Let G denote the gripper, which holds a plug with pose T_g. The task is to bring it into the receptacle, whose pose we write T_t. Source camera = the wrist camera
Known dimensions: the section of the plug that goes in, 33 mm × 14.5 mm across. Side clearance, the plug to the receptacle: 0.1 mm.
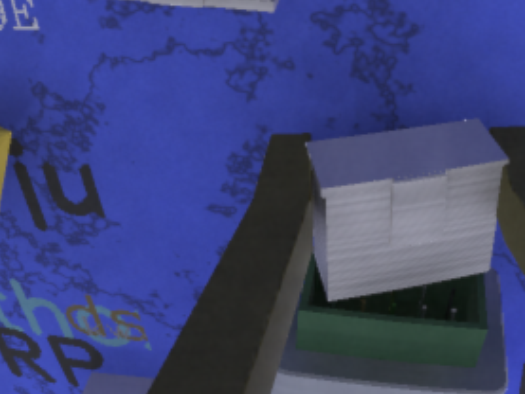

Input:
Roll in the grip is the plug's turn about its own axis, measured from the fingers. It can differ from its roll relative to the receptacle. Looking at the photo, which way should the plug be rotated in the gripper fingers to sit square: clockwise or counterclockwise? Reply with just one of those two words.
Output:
clockwise
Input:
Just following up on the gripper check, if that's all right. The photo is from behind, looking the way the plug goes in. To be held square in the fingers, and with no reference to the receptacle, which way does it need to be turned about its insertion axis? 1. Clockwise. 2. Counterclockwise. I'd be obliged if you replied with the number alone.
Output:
1
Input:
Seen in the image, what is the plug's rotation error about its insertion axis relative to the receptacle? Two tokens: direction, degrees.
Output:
anticlockwise 18
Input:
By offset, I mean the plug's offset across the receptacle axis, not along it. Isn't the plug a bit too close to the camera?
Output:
No
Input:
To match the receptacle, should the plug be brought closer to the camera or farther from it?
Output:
Closer
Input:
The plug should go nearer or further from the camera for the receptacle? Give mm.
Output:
Nearer, 5.5 mm.
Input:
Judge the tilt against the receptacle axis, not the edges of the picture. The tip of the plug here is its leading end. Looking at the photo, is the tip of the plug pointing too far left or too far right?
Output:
It's pointing too far right.
